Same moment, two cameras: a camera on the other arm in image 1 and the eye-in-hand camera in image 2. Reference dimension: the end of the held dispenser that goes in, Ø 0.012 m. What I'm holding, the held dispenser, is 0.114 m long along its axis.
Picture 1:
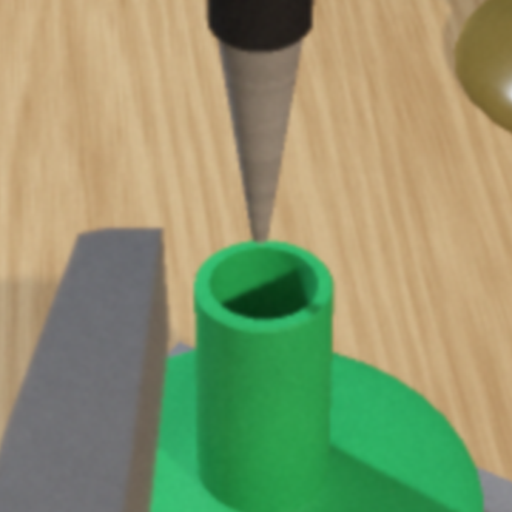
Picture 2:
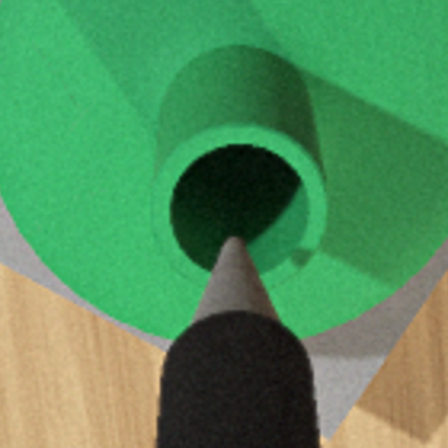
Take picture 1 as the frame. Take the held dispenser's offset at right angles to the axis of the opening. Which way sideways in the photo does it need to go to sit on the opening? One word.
right

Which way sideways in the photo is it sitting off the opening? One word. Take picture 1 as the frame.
left

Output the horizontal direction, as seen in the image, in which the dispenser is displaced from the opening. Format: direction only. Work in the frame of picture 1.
left

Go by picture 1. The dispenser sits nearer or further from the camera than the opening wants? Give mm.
Nearer, 1 mm.

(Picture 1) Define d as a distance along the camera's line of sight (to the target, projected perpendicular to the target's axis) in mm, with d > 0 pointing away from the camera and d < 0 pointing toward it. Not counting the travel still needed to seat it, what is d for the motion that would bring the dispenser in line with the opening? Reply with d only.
1

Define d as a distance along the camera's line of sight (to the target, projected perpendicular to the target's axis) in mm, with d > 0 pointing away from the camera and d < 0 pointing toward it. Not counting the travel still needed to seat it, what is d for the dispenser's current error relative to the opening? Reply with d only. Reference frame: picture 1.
-1
